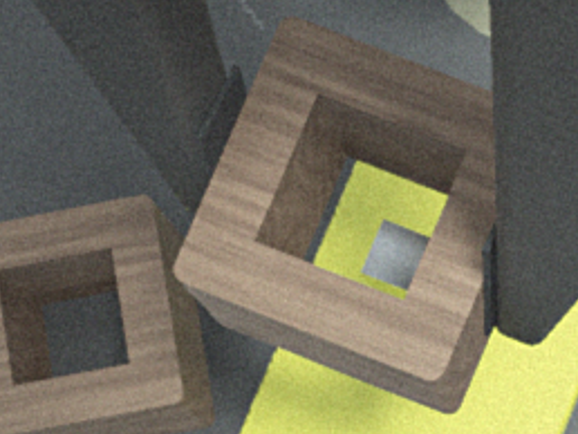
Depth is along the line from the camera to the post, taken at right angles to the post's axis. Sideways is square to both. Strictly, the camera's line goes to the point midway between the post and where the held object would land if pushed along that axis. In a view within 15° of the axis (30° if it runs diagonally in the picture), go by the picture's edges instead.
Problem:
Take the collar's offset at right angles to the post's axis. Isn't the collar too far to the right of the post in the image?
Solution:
No
